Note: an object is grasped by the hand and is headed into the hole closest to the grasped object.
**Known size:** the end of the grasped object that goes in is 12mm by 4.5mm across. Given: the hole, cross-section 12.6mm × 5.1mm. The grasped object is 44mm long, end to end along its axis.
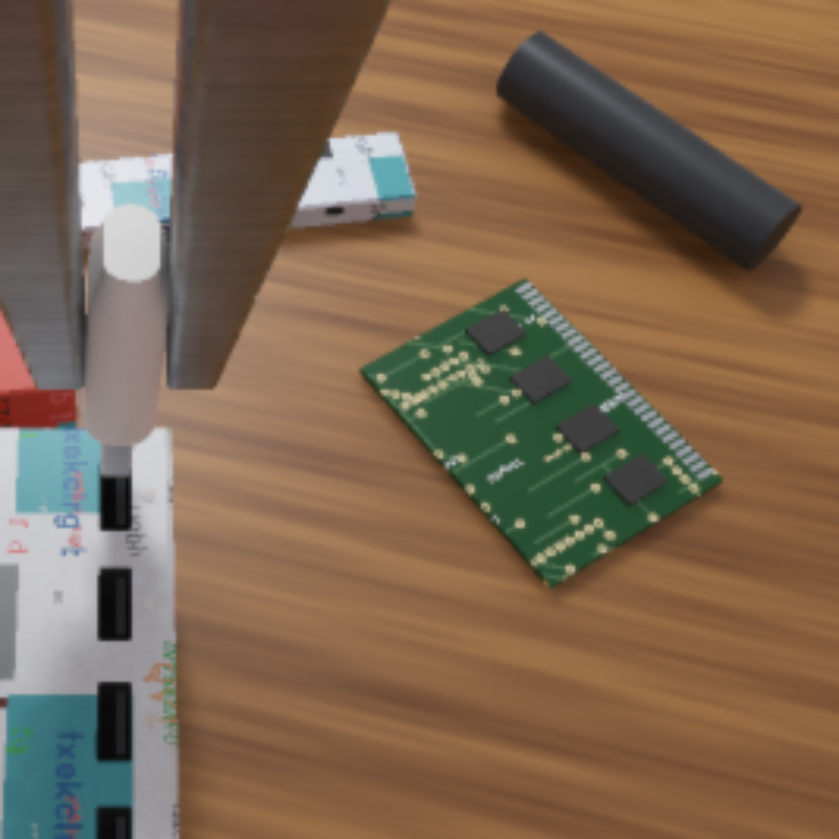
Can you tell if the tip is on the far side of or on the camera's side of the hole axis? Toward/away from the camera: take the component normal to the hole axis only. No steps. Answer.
far side
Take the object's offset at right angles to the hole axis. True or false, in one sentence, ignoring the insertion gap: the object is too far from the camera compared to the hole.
True, it is too far from the camera.
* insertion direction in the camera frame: [0.00, 0.45, 0.89]
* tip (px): (115, 444)
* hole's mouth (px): (115, 495)
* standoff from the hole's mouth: 7.8 mm
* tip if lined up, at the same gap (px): (114, 468)
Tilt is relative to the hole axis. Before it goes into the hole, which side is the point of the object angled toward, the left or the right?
It's angled toward the left.
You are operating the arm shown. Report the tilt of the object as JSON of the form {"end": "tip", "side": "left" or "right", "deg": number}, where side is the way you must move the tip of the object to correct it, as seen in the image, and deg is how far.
{"end": "tip", "side": "right", "deg": 3}
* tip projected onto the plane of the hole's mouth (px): (115, 471)
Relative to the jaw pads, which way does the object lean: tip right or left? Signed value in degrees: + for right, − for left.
-3
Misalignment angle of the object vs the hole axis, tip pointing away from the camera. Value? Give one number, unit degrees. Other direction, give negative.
-1
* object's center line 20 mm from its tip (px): (122, 362)
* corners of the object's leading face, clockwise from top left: (101, 411), (130, 412), (130, 477), (100, 476)
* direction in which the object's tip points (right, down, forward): [-0.05, 0.47, 0.88]
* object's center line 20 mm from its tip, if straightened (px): (114, 364)
